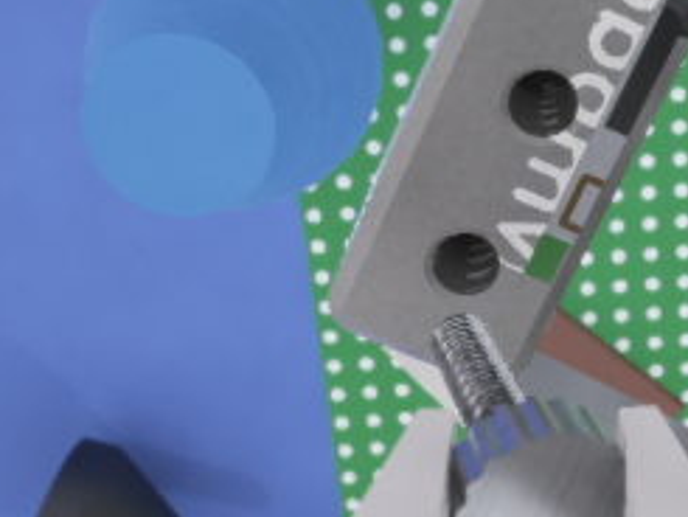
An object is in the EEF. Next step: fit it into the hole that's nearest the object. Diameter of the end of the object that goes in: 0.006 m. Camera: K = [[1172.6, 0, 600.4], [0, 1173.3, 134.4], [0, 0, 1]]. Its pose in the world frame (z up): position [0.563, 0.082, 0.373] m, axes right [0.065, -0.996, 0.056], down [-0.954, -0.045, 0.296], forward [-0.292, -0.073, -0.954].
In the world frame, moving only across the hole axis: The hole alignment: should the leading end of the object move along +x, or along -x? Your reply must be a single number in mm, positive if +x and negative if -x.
4.0
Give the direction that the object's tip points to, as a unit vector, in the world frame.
[0.00, 0.28, -0.96]
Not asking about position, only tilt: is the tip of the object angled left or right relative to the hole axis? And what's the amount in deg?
17 degrees left
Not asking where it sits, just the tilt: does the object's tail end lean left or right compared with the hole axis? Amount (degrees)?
17 degrees right
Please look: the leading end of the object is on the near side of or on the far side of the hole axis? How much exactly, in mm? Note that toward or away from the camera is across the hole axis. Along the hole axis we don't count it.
4.0 mm to the far side
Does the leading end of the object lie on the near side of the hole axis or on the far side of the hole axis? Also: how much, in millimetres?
4.0 mm to the far side
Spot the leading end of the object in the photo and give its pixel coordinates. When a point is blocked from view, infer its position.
(459, 338)
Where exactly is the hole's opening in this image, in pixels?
(465, 267)
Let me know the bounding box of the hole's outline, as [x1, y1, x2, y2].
[431, 235, 499, 298]
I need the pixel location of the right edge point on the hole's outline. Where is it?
(499, 271)
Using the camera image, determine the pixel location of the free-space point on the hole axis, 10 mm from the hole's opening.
(459, 310)
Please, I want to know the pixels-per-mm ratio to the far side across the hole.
8.9
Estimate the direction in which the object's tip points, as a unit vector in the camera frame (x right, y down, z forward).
[-0.34, -0.30, 0.89]
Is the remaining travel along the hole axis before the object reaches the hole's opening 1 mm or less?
No
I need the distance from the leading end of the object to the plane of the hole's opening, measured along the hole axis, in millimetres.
8.0
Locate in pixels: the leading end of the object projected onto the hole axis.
(460, 301)
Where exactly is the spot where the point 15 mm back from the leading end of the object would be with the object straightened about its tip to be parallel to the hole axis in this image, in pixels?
(448, 421)
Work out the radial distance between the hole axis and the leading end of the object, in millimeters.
4.0
